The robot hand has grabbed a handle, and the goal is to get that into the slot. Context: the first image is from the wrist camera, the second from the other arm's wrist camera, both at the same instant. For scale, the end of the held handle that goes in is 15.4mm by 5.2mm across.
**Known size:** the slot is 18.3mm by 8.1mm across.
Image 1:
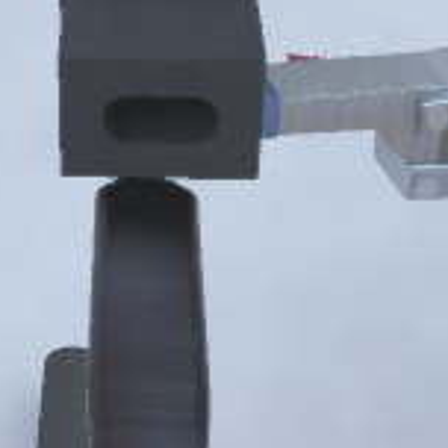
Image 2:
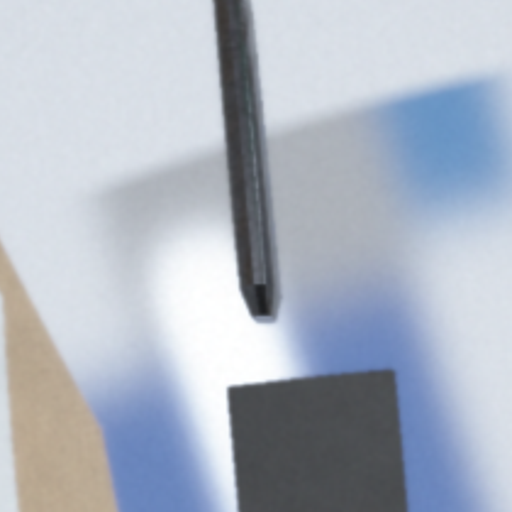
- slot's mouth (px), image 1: (161, 120)
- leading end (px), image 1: (146, 186)
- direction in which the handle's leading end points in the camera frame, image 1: [-0.05, -0.59, 0.81]
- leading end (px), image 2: (263, 320)
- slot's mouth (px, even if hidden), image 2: (310, 384)
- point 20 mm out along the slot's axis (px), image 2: (297, 248)
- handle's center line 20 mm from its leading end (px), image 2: (251, 190)
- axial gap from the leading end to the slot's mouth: 10 mm
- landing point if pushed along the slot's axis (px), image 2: (270, 389)
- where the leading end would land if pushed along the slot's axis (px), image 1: (146, 153)
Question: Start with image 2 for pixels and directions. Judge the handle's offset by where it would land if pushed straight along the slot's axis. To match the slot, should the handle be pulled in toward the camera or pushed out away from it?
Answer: Pulled in
